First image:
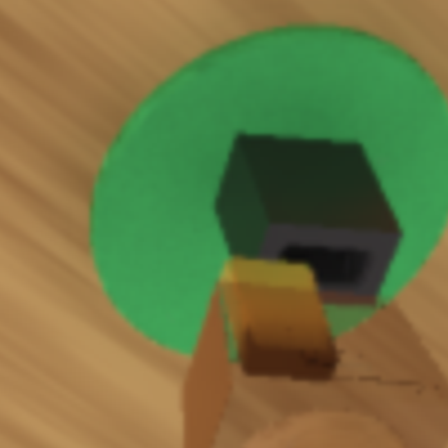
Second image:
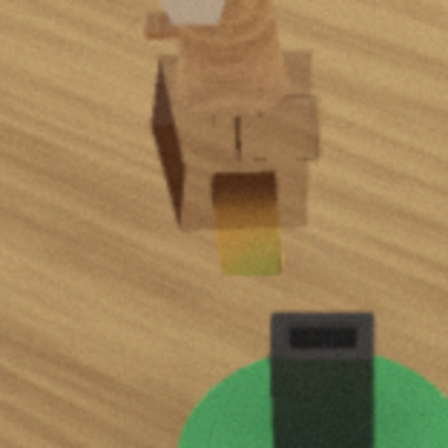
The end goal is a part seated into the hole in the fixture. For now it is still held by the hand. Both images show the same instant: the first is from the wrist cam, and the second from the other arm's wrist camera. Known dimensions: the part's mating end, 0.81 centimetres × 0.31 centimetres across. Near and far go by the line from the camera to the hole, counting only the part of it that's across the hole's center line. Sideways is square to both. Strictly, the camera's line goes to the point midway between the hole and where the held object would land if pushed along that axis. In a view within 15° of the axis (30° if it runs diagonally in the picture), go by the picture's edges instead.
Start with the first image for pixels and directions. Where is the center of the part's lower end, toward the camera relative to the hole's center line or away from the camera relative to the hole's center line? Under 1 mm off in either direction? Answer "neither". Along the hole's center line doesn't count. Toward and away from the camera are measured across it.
toward

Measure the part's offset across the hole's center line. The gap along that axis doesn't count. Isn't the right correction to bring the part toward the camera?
No

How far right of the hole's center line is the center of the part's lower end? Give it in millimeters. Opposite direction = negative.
-5.2

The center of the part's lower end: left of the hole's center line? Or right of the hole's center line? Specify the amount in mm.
5.2 mm left

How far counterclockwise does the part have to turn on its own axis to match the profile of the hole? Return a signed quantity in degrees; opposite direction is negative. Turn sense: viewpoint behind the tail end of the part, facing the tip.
0
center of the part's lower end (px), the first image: (264, 275)
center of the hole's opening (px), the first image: (322, 266)
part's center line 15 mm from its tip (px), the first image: (291, 365)
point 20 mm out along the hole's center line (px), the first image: (370, 386)
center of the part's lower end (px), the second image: (252, 267)
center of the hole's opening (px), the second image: (322, 335)
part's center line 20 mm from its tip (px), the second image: (239, 148)
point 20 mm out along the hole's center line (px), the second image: (319, 222)
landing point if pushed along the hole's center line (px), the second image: (254, 314)
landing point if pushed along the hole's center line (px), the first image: (246, 226)

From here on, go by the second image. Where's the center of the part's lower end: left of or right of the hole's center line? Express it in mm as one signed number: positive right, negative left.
-8.6

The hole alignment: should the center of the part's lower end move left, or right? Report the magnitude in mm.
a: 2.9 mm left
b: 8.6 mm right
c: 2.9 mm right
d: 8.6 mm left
b
